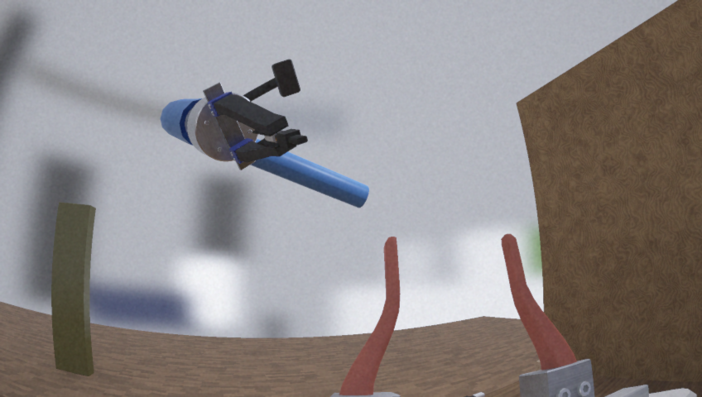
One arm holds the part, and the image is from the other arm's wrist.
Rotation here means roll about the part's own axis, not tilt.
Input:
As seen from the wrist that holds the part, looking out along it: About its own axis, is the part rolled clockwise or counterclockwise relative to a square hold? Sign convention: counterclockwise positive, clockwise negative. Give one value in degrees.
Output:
10.5
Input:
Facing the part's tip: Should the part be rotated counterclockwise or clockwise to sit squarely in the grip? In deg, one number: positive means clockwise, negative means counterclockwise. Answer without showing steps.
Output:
-10.5
